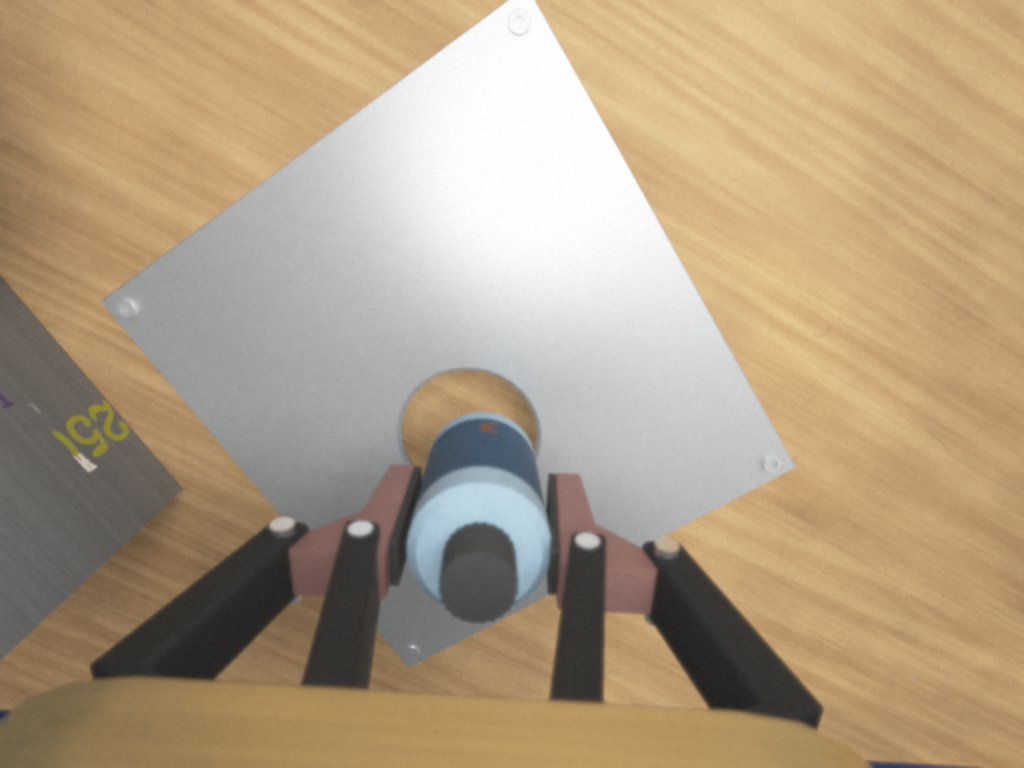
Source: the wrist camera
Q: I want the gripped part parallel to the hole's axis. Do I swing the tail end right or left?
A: left
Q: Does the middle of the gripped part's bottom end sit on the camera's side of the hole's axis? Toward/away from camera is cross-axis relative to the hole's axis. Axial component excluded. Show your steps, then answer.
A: Leading end at x=481, y=460, hole at x=468, y=436
Gap along the axis ≈ 7.5 mm
Pushed straight in, it lands at x=483, y=449
Its miss has a component of 9.4 px away from the camera
Scale that way ≈ 3.24 px/mm
Offset = 9.4 / 3.24 = 2.9 mm
Final answer: no
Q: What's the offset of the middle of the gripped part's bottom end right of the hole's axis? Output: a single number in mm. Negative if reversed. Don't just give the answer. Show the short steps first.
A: Leading end at x=481, y=460, hole at x=468, y=436
Gap along the axis ≈ 7.5 mm
Pushed straight in, it lands at x=483, y=449
Its miss has a component of 17.2 px right
Scale that way ≈ 3.55 px/mm
Offset = 17.2 / 3.55 = 4.8 mm
Final answer: 4.8
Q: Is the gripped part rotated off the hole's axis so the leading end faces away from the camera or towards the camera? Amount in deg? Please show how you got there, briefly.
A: Leading end at x=481, y=460
50 mm back along its center line: x=479, y=548
If it were straight, that would be at x=463, y=567
The difference has a component of 20.9 px towards the camera
At about 4.31 px/mm, that's 20.9 / 4.31 = 4.8 mm
Its tail end leans asin(4.8 / 50) = 6° that way, so its leading end points away from the camera
Final answer: 6 degrees away
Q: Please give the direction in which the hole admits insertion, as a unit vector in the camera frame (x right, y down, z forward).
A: [0.03, -0.32, 0.95]
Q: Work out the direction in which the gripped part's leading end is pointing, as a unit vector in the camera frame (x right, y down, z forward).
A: [-0.03, -0.24, 0.97]
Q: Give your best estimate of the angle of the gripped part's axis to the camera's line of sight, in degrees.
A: 20
